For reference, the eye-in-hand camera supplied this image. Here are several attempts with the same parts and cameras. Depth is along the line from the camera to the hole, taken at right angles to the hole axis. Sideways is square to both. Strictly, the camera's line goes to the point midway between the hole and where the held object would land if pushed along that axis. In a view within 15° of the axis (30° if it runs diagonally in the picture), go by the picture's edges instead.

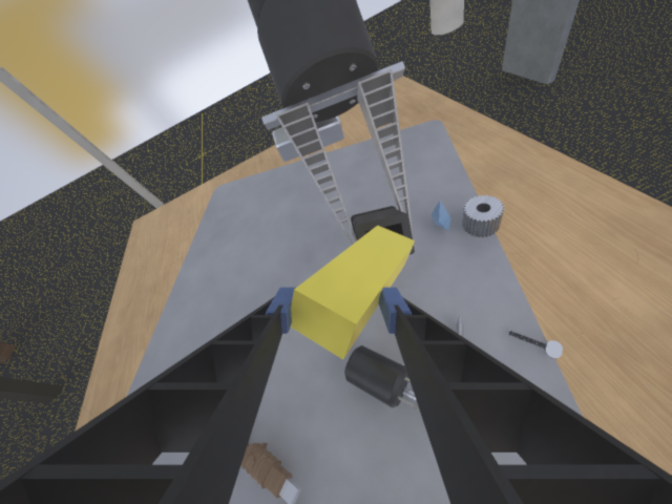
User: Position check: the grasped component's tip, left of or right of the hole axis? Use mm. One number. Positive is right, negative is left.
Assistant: 0

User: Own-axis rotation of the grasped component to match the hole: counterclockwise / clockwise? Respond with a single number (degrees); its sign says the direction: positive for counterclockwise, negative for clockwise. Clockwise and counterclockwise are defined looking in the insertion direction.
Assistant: +30

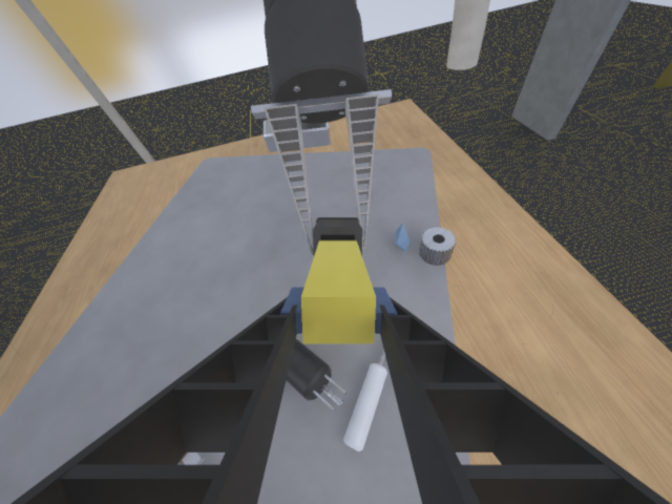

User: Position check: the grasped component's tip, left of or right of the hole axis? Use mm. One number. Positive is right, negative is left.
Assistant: 0

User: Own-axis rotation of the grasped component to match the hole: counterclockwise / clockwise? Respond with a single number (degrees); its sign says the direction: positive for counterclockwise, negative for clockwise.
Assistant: 0

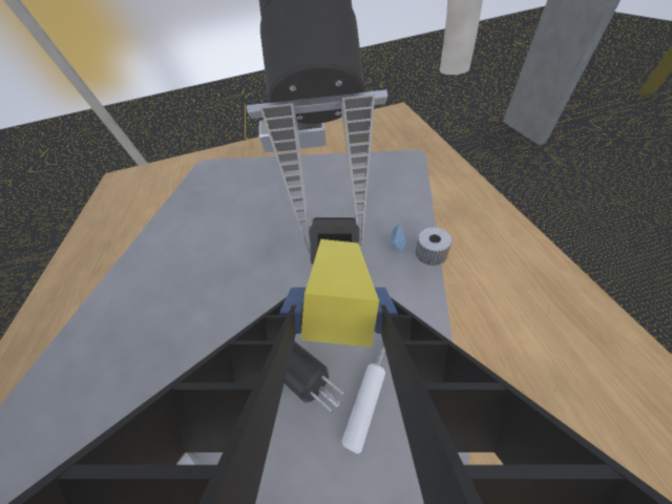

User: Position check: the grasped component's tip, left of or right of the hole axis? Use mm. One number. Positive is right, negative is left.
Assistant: +2

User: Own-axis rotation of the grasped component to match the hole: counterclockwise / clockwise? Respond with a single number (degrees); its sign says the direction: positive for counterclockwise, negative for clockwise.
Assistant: +6

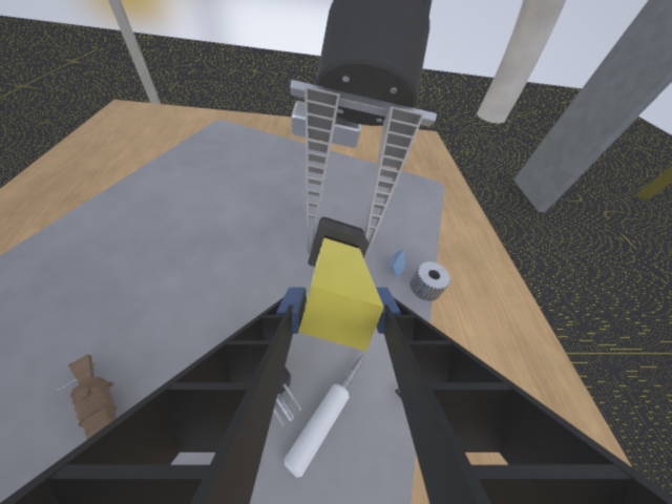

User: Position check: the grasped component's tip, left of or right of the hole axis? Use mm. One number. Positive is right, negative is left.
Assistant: 0

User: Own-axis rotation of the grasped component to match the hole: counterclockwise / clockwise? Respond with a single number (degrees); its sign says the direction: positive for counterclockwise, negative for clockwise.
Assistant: 0

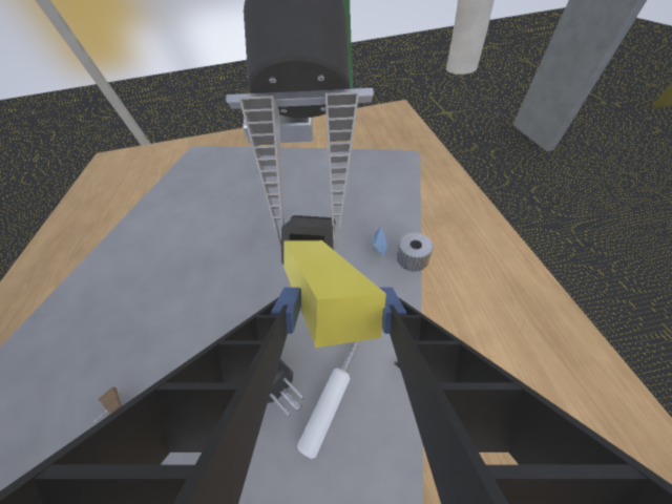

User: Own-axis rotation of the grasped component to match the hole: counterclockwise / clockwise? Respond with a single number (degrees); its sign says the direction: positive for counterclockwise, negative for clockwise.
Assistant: 0

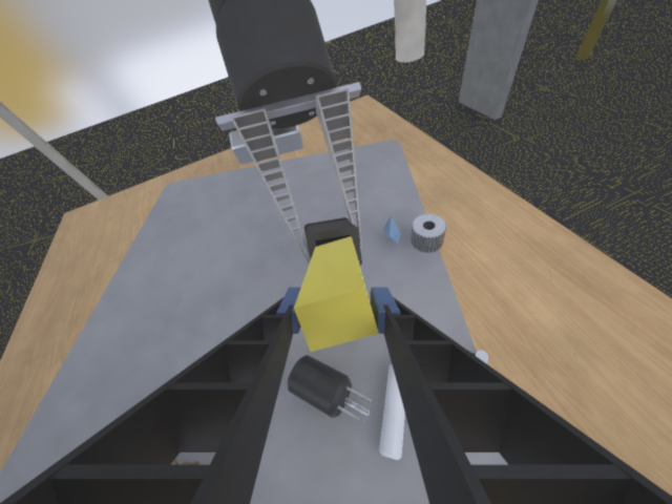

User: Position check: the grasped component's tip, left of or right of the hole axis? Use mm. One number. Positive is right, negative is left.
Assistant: 0

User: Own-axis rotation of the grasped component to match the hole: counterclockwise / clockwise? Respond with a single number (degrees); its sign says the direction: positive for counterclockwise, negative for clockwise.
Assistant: -8

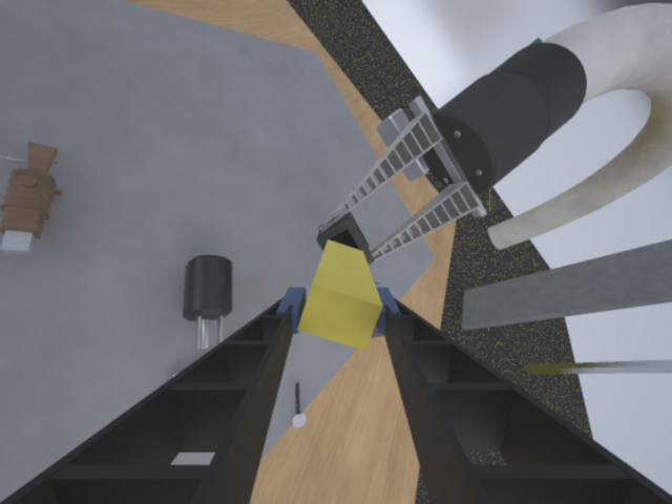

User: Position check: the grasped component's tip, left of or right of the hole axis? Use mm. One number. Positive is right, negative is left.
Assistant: -3

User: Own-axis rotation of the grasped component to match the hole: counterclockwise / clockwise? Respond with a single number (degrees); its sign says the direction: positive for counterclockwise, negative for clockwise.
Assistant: -42

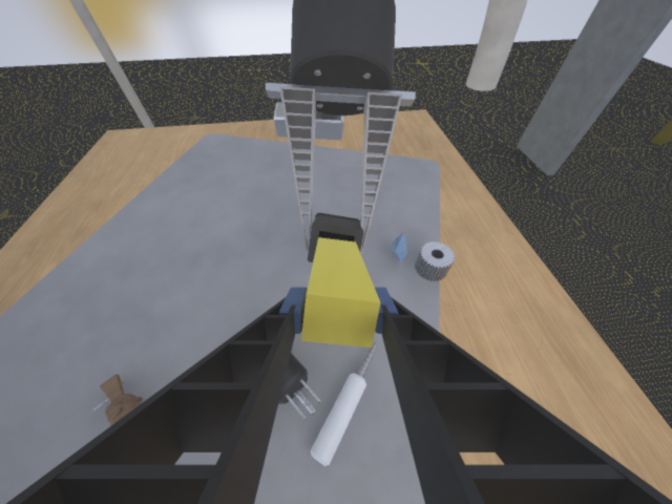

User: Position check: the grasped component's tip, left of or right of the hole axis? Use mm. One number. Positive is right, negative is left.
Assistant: 0

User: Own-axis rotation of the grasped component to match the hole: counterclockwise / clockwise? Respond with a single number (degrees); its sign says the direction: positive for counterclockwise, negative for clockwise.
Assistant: -2
